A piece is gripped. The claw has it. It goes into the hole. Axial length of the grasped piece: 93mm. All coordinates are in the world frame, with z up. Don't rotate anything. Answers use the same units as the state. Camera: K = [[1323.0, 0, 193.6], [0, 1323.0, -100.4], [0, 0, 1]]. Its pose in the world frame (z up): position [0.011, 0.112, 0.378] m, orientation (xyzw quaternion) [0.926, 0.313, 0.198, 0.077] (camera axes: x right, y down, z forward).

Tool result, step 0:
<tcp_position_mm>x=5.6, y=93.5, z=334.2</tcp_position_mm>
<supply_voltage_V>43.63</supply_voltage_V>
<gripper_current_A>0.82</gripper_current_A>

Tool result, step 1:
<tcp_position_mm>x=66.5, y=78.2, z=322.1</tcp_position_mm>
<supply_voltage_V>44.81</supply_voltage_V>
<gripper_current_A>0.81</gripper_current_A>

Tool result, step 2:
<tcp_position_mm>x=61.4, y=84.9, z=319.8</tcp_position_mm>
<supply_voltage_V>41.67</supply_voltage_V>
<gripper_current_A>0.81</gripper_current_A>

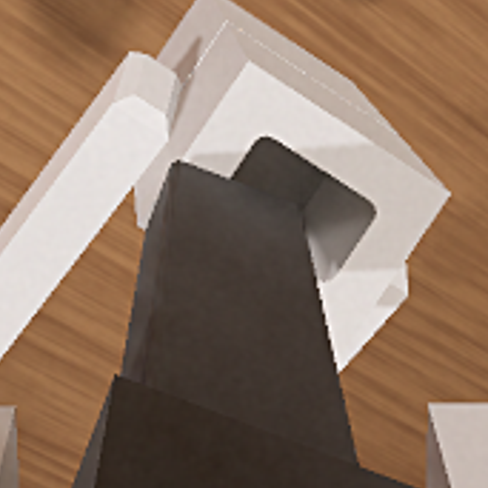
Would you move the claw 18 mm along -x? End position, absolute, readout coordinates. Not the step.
x=43.4, y=84.9, z=319.8

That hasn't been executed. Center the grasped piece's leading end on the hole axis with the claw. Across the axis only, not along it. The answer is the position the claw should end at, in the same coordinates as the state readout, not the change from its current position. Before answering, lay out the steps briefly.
Now at x=61.4, y=84.9, z=319.8
Move by x=5.3, y=4.8, z=1.8
x: 61.4 + 5.3 = 66.7
y: 84.9 + 4.8 = 89.7
z: 319.8 + 1.8 = 321.6
=> x=66.7, y=89.7, z=321.6
